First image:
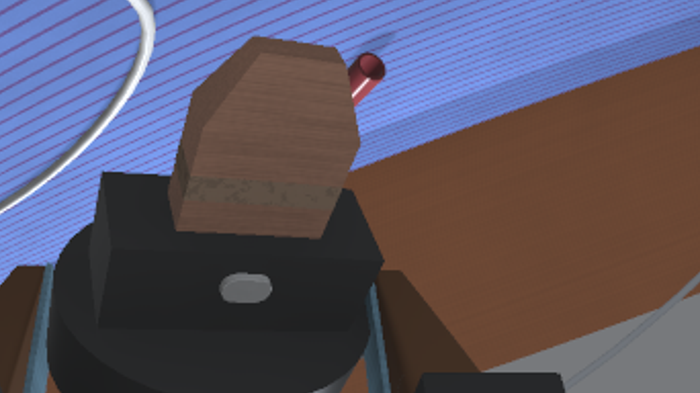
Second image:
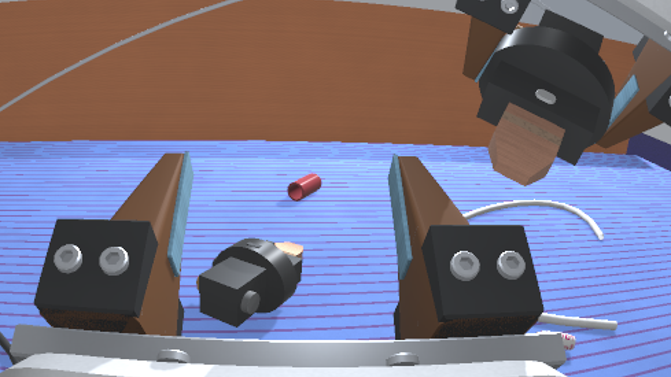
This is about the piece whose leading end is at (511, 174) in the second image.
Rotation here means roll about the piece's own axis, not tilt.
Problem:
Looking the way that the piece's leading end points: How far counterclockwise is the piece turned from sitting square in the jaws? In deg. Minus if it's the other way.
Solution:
-11
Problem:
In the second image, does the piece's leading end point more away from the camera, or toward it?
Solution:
Toward
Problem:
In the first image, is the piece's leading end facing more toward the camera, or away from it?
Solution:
Toward
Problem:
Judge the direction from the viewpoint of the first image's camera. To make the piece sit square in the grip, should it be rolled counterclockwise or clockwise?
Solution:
Clockwise
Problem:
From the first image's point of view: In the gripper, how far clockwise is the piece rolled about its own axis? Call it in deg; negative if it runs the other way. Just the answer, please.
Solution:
-11
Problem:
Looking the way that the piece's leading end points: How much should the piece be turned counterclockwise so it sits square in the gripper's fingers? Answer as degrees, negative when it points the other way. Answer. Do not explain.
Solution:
11
